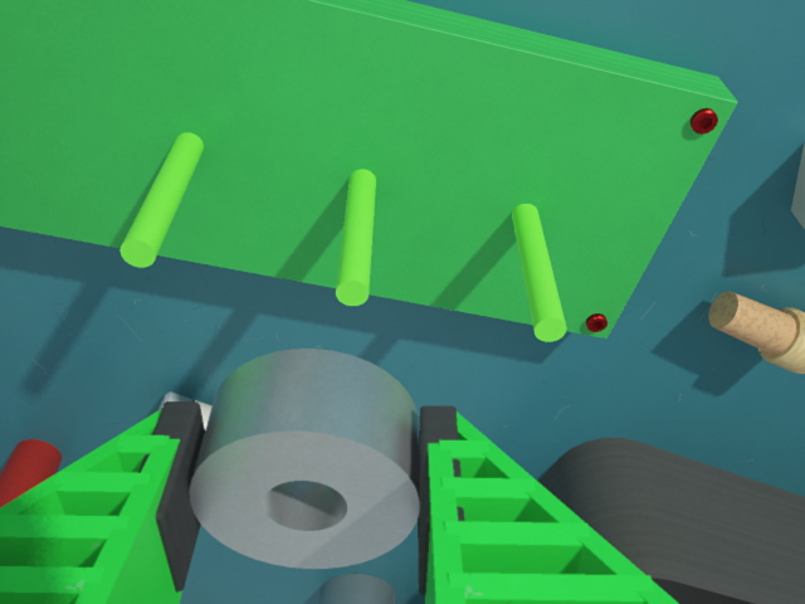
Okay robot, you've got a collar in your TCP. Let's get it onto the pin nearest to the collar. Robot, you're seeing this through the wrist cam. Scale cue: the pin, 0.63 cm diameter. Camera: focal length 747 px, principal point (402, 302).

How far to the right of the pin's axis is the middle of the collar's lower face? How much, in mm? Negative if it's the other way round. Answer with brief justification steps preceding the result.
Leading end at (316, 422), pin at (352, 293)
Gap along the axis ≈ 32.8 mm
Pushed straight on, it lands at (332, 291)
Its miss has a component of 20.0 px to the left
Scale that way ≈ 5.27 px/mm
Offset = 20.0 / 5.27 = 3.8 mm
So: -3.8
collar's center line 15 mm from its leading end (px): (305, 503)
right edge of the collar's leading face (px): (417, 432)
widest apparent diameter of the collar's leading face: 206 px
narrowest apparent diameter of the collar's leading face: 137 px
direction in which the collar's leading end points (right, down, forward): [0.01, -0.64, 0.77]
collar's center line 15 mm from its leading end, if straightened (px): (305, 503)
